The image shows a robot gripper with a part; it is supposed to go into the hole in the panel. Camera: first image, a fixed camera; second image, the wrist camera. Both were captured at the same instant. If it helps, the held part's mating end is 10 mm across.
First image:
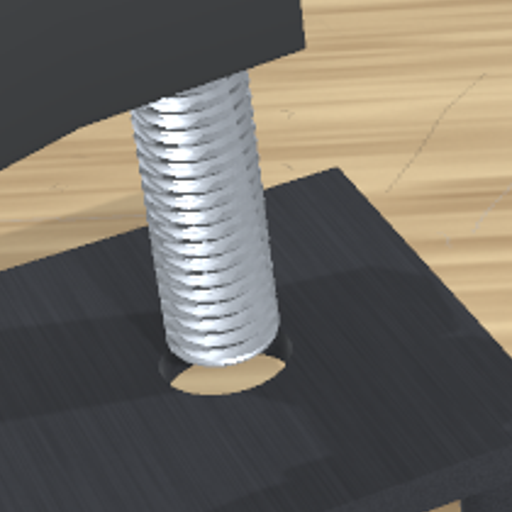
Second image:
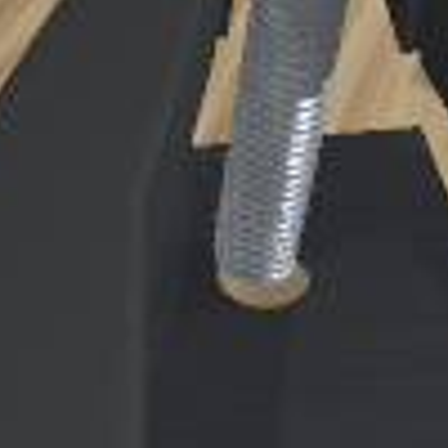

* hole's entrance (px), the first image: (225, 356)
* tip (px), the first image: (222, 330)
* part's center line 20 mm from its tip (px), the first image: (196, 144)
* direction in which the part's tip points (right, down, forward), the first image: [0.05, 0.86, 0.51]
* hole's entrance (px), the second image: (262, 266)
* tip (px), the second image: (254, 252)
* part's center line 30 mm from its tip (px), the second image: (289, 55)
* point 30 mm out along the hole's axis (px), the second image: (254, 66)
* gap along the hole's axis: 2 mm
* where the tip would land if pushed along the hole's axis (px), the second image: (254, 264)
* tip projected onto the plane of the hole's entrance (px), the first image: (225, 350)

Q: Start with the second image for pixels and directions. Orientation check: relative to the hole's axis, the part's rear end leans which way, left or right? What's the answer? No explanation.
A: right

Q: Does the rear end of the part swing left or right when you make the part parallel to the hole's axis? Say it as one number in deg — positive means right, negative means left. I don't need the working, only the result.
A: -9

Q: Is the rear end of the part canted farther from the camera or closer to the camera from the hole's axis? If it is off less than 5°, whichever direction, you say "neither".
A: neither

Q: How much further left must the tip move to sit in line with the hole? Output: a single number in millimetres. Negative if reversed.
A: -1

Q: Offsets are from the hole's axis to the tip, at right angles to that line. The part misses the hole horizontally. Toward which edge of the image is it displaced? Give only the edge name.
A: left
